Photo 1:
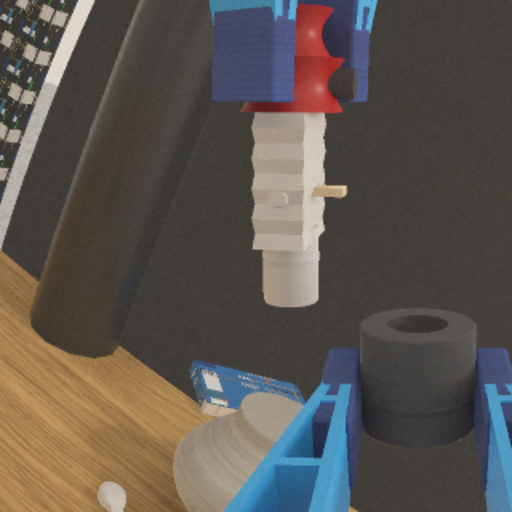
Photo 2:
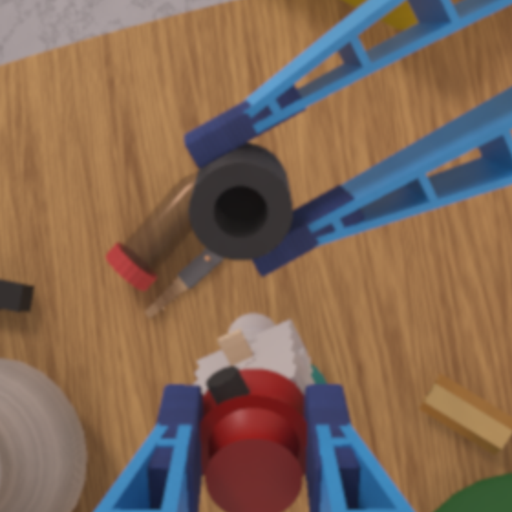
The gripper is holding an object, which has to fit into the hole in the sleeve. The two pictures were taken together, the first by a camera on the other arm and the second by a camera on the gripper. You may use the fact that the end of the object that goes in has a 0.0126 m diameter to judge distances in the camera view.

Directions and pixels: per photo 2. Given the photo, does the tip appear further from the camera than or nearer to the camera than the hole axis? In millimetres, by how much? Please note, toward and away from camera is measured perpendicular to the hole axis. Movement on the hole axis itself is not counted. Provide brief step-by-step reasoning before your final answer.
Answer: Photo 2: tip at (253, 336), hole at (240, 212)
Photo 1: tip at (291, 299), hole at (417, 323)
Let g be the gap along the axis, d the offset away from photo 2's camera, and s the offset to the right in photo 2
s ≈ 3.6 mm
In photo 2 it looks 30.4 mm out along the axis: 0.28 g + 0.96 d - 0.03 s = 30.4
In photo 1 it looks 5.4 mm out along the axis: 0.96 g + 0.15 d - 0.26 s = 5.4
Solving: g = 1.7 mm, d = 31.3 mm
Answer: Further, 31.3 mm
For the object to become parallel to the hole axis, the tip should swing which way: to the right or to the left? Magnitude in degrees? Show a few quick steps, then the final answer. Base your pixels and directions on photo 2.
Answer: Tip at (253, 336)
50 mm back along its center line: (253, 437)
If it were straight, that would be at (254, 446)
The difference has a component of 0.7 px to the left
At about 5.25 px/mm, that's 0.7 / 5.25 = 0.1 mm
Its tail end leans asin(0.1 / 50) = 0° that way
Answer: 0°
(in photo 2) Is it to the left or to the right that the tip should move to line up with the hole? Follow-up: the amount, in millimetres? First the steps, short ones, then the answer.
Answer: Tip at (253, 336), hole at (240, 212)
Gap along the axis ≈ 1.8 mm
Pushed straight in, it lands at (253, 333)
Its miss has a component of 14.8 px to the right
Scale that way ≈ 4.15 px/mm
Offset = 14.8 / 4.15 = 3.6 mm
Answer: Left, 3.6 mm
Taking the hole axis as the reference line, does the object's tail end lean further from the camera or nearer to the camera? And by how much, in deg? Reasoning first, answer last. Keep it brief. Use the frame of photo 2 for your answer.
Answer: If it were straight, the object would be seen about 25° from end-on
It's seen about 23° from end-on
Its tail end leans 25 - 23 = 2° nearer to the camera, so its tip points further from the camera
Answer: Nearer, 2°
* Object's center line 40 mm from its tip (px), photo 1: (291, 122)
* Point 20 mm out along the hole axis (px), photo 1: (417, 229)
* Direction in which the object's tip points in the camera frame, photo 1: [-0.04, 0.97, 0.24]
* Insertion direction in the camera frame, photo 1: [0.00, 0.97, 0.23]
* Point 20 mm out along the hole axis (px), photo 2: (239, 238)
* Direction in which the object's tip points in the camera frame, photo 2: [-0.03, -0.34, 0.94]
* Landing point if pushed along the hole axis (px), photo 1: (291, 307)
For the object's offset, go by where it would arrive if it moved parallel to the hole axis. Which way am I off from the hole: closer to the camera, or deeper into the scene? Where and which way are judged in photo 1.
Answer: Deeper into the scene.
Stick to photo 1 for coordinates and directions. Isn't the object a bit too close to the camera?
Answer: No
